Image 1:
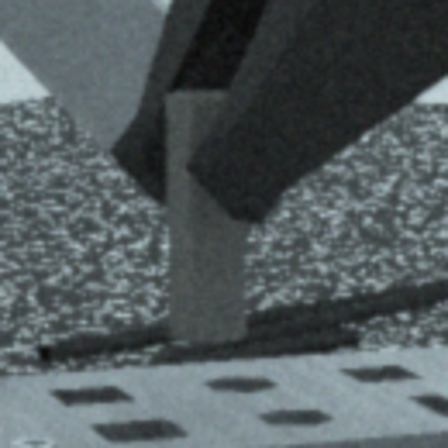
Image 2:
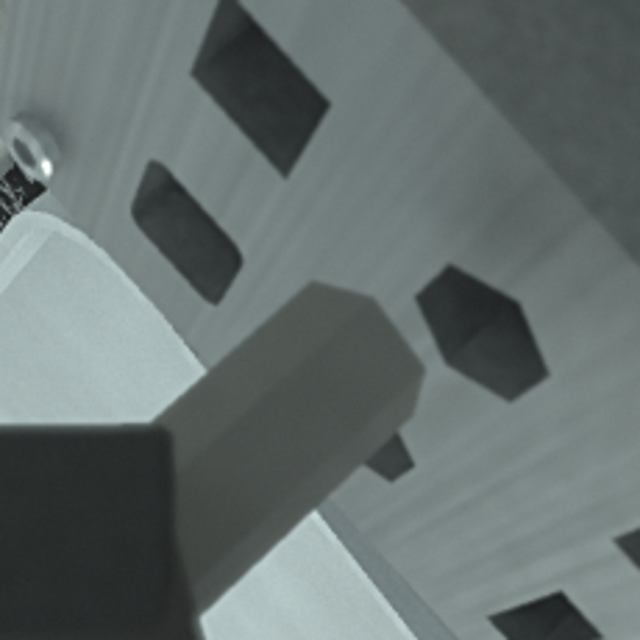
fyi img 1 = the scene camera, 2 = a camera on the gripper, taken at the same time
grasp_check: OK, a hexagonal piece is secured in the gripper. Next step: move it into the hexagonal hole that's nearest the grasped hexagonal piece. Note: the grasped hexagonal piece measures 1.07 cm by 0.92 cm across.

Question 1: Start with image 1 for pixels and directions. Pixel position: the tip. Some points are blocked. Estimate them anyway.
(208,335)
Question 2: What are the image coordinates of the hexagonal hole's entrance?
(240,384)
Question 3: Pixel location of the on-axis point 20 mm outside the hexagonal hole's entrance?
(239,244)
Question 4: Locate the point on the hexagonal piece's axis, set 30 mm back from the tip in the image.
(206,120)
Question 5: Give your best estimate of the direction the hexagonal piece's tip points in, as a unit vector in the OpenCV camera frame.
[-0.05, 0.96, 0.26]
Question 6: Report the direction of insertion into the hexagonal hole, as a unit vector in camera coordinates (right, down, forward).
[-0.05, 0.96, 0.26]
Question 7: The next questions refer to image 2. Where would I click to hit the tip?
(363,349)
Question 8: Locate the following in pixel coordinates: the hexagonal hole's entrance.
(480,335)
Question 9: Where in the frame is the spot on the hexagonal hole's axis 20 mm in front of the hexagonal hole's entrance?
(267,534)
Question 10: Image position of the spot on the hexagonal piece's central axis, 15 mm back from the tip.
(195,502)
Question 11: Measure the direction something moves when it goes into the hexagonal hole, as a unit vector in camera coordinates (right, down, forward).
[0.70, -0.66, 0.26]
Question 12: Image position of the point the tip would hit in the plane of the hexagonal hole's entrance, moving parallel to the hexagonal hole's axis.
(438,280)
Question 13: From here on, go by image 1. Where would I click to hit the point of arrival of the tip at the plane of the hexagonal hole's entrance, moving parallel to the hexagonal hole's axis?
(209,385)
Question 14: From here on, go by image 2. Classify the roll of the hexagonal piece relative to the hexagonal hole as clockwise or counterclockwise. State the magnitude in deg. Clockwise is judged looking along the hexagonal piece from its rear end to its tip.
counterclockwise, 18.9°
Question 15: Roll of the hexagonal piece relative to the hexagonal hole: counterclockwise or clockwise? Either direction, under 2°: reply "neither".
counterclockwise
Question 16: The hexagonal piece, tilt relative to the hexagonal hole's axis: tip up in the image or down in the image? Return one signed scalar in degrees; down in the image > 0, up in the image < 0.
0.0
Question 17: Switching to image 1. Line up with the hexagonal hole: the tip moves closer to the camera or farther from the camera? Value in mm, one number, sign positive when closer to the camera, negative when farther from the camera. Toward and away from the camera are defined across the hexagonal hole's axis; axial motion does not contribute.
-0.8
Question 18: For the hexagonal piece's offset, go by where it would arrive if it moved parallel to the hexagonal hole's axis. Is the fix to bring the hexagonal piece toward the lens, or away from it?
Away from the lens, 0.8 mm.
